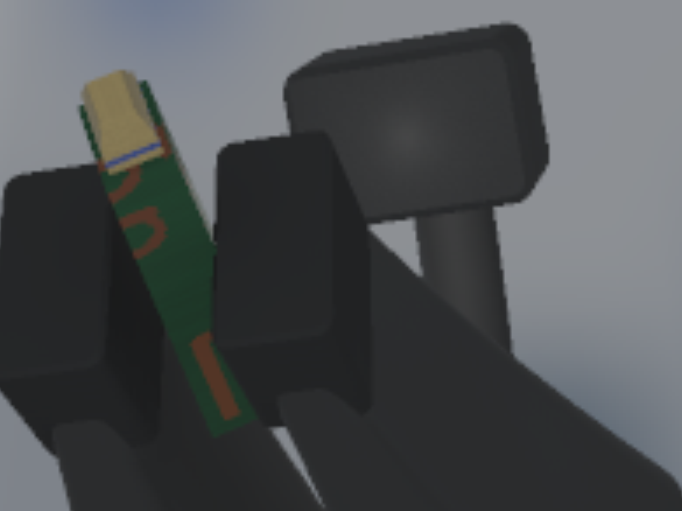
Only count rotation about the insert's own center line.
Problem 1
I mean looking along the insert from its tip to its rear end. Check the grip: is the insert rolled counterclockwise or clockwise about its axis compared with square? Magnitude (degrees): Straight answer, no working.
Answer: counterclockwise, 19 deg

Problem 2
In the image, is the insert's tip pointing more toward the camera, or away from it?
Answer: toward

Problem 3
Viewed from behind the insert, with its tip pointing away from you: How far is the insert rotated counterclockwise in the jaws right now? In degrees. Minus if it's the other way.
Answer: -19
